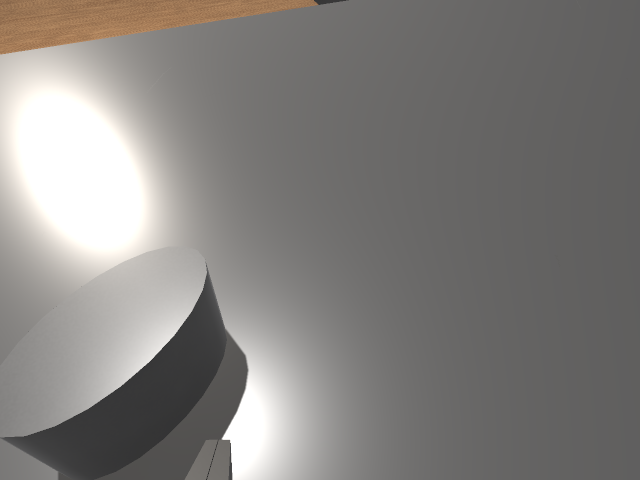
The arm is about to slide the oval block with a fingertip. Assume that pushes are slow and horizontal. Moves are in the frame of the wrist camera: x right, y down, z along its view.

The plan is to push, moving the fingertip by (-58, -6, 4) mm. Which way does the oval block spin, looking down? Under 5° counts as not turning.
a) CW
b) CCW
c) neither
a

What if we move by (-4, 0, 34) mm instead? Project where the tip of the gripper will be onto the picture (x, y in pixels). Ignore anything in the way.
(231, 404)

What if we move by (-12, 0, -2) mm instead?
(171, 458)

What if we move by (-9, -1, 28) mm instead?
(213, 410)

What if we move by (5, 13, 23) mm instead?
(252, 460)
